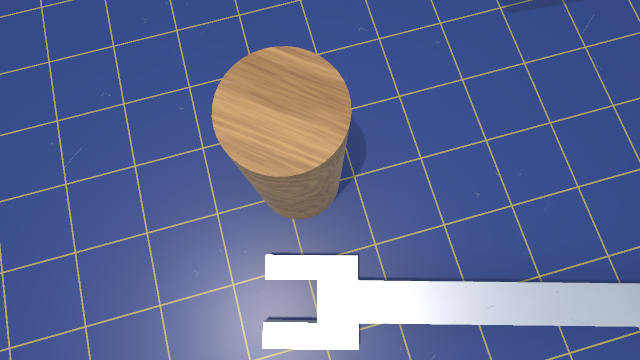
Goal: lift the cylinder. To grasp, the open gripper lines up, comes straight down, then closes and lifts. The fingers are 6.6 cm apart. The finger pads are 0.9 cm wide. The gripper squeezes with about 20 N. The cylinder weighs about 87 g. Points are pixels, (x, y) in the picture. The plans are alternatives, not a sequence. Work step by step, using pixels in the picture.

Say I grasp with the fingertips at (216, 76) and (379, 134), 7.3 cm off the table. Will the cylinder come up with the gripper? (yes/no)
Way in: clear.
The fingers overlap it by 2.4 cm from their tips.
Width at the pads: 4.1 cm
Once gripped, the pads press on it about 15° from head-on.
Weight: about 87 g
Center of mass: (292, 153), 1.2 cm horizontally from the middle of where it's gripped
The pads can hold that.
Answer: yes

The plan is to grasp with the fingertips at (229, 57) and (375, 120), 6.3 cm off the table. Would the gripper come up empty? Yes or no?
Way in: clear.
The fingers overlap it by 3.3 cm from their tips.
They only catch its edge, so the first finger pushes it aside.
Answer: Yes

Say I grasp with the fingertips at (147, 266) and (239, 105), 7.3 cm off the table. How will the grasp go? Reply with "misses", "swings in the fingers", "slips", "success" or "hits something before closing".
Way in: a finger hits the cylinder at (224, 76).
Answer: hits something before closing
